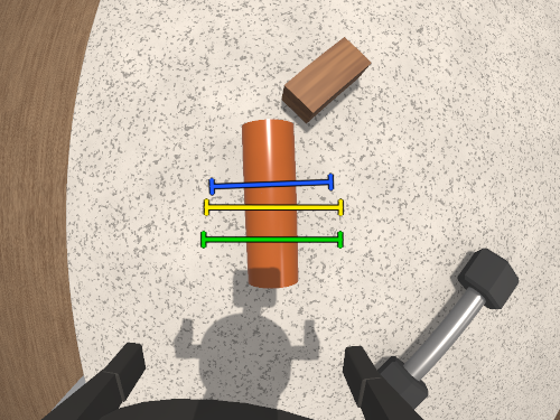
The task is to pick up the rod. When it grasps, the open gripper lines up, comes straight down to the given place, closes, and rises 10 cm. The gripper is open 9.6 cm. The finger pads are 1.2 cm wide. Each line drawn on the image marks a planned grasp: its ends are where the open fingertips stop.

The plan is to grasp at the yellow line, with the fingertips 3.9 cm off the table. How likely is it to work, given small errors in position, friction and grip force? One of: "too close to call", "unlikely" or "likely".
unlikely
